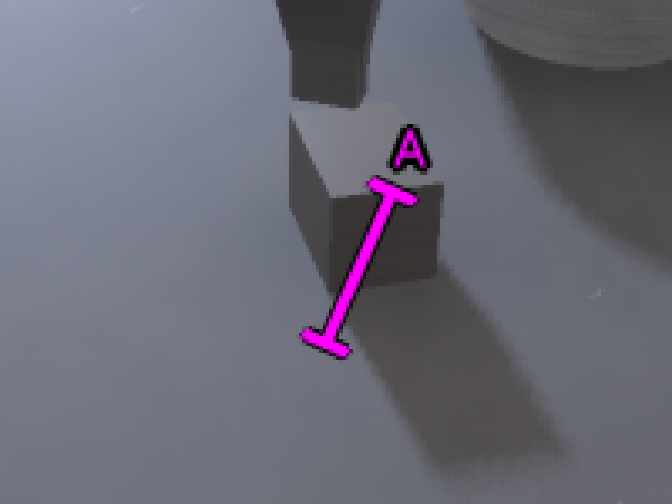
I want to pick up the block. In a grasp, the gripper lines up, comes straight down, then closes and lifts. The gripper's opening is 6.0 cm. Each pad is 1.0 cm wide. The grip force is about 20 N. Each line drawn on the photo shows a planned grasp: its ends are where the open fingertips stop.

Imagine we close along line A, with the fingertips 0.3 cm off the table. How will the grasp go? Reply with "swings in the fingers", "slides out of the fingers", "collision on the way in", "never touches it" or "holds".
collision on the way in
